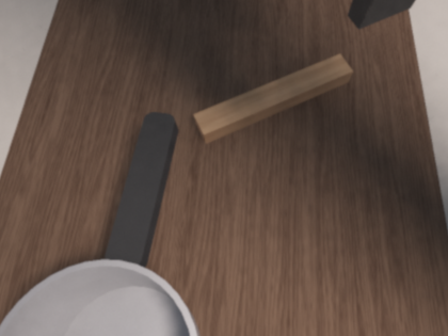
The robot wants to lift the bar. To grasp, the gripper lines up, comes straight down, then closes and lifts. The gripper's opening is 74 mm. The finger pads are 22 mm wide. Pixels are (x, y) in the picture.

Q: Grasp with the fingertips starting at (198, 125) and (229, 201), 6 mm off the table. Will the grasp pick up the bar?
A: No
